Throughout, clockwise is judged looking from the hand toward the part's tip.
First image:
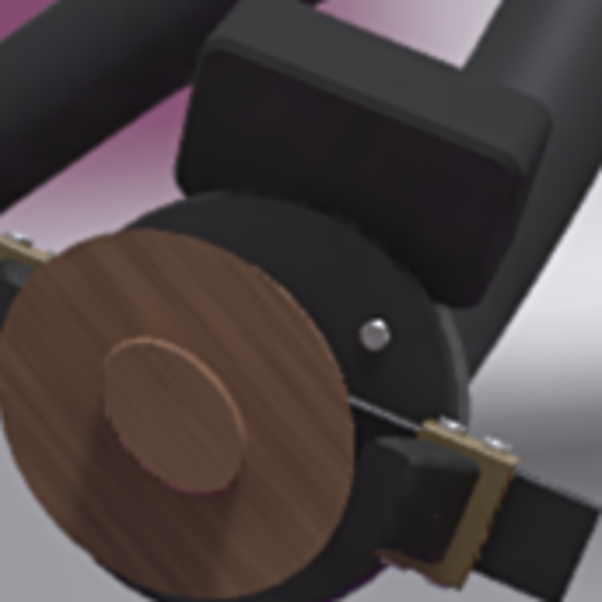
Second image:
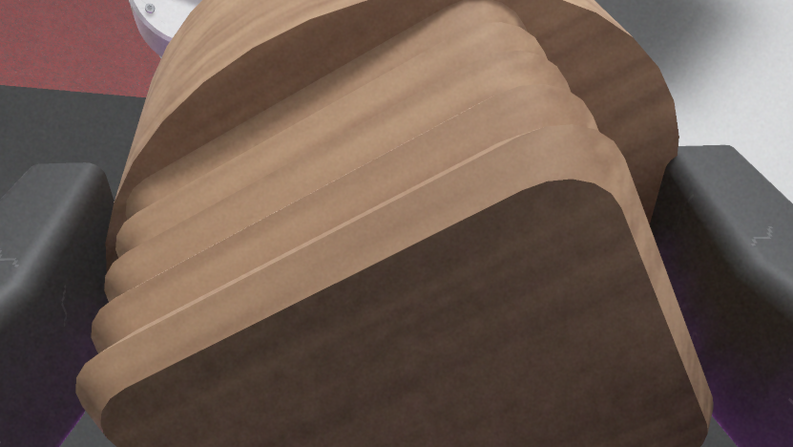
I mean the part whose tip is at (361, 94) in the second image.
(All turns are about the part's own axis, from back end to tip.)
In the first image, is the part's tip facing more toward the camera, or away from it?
Toward
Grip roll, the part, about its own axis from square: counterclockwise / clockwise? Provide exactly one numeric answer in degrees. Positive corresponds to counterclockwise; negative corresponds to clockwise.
27.1
